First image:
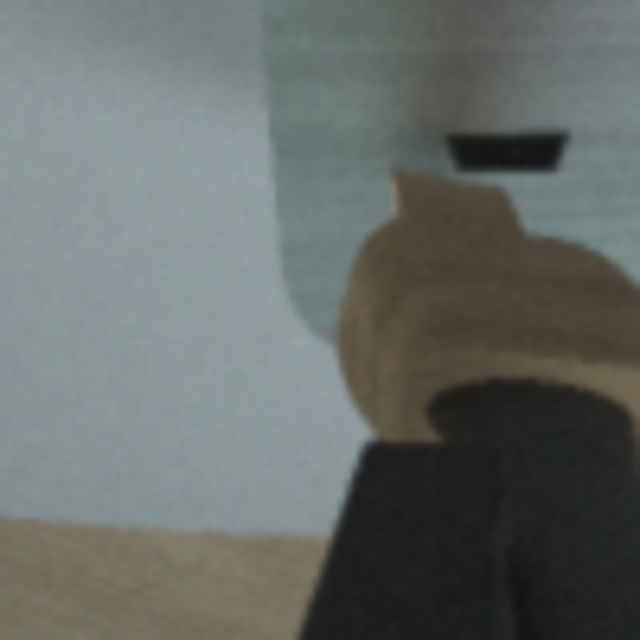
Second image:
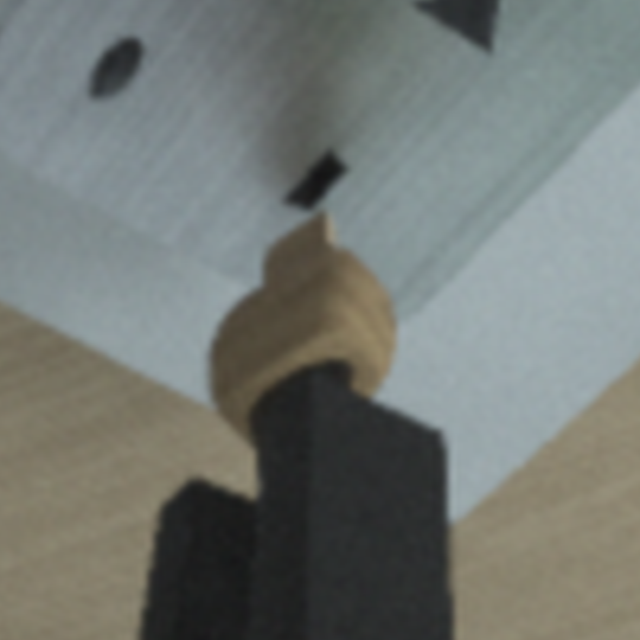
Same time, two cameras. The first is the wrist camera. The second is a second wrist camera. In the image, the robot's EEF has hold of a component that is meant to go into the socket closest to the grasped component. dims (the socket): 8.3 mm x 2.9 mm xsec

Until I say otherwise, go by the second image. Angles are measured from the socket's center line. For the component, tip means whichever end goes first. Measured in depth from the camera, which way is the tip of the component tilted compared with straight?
Away from the camera

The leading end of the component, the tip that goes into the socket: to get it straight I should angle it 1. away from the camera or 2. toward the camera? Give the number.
2

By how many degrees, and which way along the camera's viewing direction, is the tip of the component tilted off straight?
9° away from the camera

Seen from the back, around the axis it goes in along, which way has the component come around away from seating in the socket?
Clockwise

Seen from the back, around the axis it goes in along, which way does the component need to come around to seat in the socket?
Counterclockwise

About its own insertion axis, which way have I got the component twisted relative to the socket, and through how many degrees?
Clockwise, through 18 degrees.

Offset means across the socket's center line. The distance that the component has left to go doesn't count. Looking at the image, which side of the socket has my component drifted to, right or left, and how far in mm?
Left, 1 mm

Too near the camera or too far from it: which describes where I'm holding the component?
Too far from it.
